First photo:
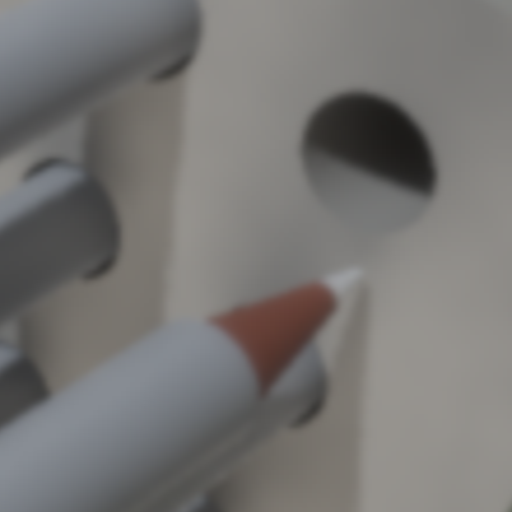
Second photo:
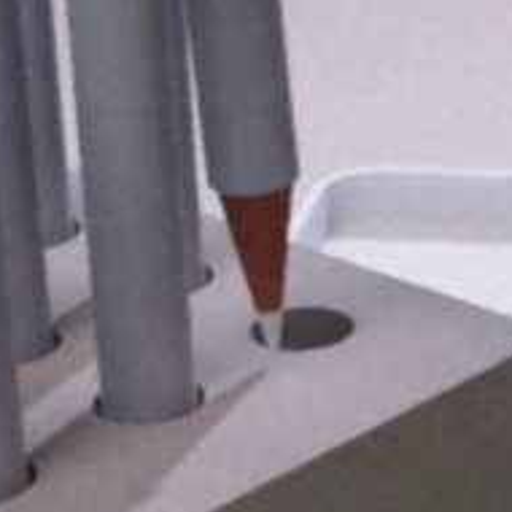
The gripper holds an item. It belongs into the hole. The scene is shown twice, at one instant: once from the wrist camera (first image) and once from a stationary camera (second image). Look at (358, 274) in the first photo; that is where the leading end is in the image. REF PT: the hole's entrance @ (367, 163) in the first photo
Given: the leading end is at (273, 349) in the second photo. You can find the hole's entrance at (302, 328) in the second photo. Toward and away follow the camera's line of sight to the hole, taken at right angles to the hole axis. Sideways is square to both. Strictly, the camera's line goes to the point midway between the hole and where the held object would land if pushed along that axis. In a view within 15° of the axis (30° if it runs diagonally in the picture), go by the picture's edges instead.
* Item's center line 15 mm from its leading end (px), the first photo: (203, 380)
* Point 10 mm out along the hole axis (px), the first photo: (272, 228)
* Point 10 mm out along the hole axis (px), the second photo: (295, 217)
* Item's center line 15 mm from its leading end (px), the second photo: (254, 178)
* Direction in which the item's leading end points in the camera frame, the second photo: [0.03, 0.92, 0.38]
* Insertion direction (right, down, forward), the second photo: [-0.01, 0.92, 0.39]
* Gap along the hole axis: 1.1 mm
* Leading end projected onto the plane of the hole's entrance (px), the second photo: (274, 362)
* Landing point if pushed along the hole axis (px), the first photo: (368, 267)
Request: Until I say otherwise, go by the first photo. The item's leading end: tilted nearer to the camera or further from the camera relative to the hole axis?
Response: Nearer
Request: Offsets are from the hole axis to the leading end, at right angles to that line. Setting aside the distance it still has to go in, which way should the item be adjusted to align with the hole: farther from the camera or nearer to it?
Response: Nearer
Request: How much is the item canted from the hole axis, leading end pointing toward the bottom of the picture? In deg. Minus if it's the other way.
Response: 2
